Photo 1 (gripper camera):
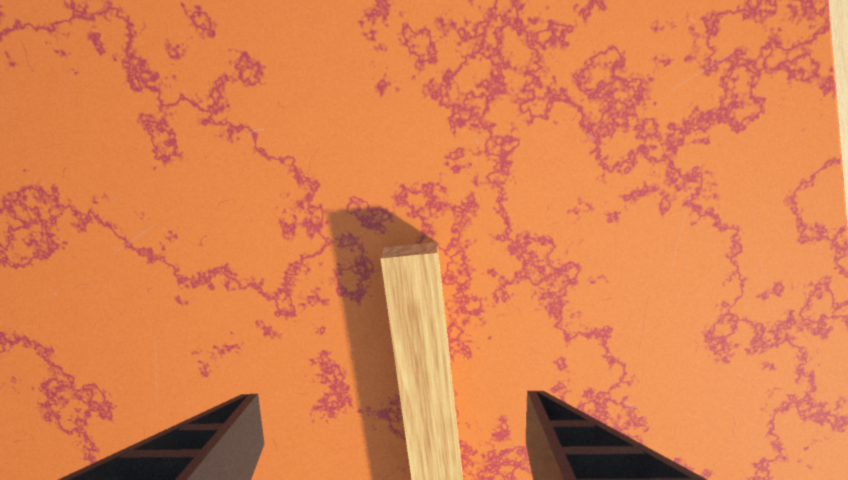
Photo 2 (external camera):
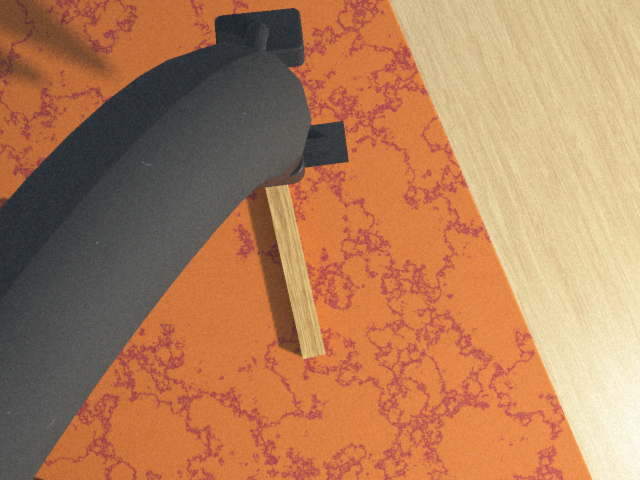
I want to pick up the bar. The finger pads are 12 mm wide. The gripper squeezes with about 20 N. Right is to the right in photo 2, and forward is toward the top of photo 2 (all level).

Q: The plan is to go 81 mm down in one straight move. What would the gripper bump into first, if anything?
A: Nothing
